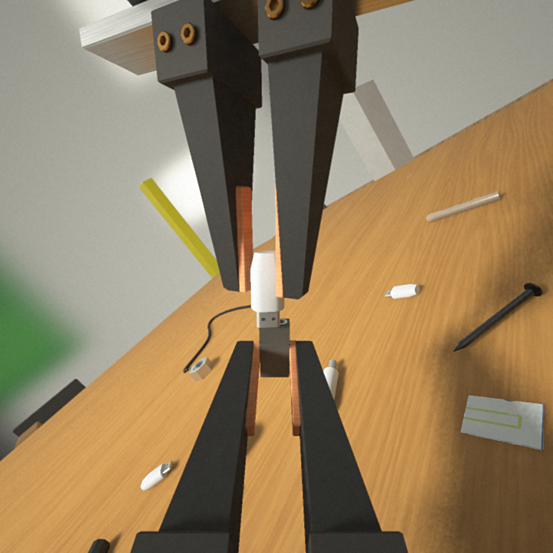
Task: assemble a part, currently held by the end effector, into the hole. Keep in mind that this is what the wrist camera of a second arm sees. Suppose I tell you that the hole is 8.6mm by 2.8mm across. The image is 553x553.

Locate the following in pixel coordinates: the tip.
(268, 326)
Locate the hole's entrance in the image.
(274, 321)
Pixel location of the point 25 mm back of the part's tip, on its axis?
(267, 258)
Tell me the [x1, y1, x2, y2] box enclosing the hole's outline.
[263, 319, 285, 323]
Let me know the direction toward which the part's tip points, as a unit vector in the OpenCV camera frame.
[0.00, 0.97, 0.24]
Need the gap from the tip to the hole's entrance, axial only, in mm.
0.3 mm
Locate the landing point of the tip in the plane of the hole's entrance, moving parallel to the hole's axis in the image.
(268, 327)
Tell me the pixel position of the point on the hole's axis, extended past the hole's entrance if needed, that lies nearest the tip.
(274, 320)
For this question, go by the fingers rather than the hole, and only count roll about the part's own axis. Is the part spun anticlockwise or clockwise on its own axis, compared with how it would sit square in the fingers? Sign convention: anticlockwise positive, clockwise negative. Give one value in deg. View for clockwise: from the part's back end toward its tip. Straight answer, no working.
29
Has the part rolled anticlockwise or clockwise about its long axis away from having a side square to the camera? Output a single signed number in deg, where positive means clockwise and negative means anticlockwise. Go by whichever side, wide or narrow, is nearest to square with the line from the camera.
-3
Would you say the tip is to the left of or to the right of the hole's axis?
left
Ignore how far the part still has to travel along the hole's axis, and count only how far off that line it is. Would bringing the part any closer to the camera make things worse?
Yes
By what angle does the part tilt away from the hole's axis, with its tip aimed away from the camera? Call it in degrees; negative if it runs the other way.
-6
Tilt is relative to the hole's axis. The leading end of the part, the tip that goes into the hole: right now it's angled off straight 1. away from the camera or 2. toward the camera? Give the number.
2
